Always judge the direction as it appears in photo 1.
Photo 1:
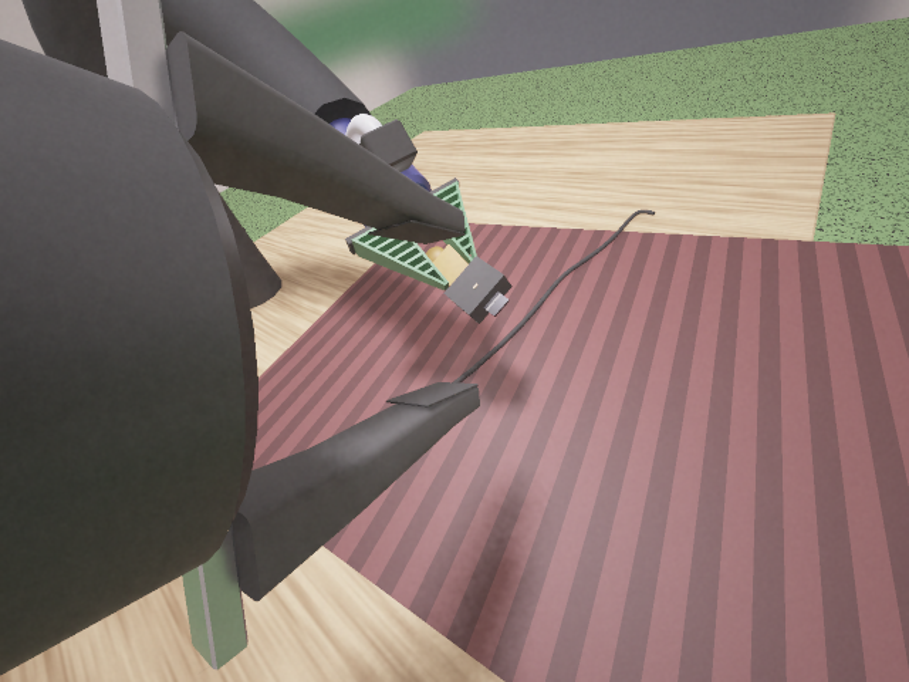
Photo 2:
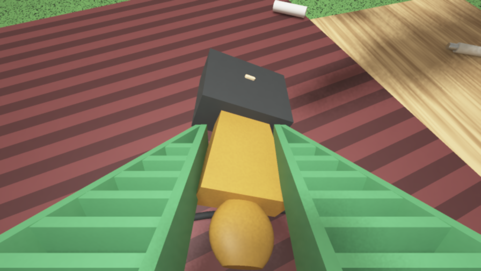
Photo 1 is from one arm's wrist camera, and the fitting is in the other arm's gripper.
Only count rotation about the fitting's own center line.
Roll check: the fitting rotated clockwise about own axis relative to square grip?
No

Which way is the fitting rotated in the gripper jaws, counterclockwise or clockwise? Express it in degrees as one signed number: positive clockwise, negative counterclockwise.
-22.3
